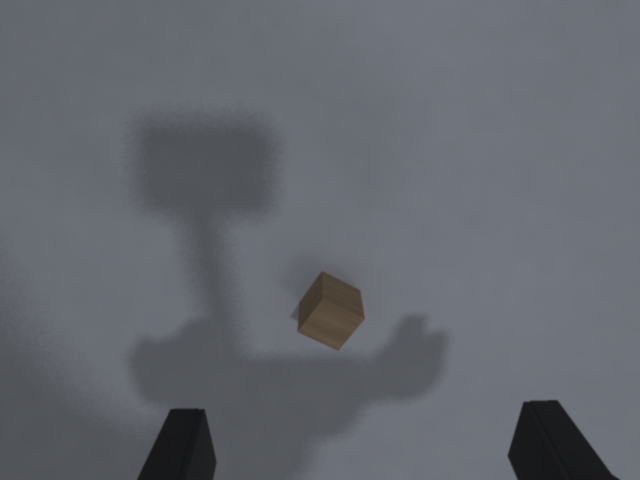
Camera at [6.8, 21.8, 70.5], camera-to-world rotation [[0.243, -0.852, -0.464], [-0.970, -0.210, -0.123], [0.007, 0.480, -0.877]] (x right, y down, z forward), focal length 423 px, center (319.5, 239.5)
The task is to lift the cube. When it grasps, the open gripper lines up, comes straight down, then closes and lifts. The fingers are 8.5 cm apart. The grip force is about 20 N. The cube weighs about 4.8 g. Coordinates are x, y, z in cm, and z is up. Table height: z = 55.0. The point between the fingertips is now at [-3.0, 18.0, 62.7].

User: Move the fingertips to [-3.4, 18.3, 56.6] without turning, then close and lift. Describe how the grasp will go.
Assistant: It's held firmly, and lifts cleanly.

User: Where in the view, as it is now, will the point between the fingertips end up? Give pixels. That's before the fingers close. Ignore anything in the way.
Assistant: [338, 307]

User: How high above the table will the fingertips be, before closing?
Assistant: 1.6 cm

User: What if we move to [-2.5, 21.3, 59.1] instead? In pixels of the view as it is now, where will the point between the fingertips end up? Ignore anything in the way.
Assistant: [265, 315]

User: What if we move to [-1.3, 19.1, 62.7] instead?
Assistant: [342, 383]

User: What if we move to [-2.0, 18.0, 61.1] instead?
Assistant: [367, 365]
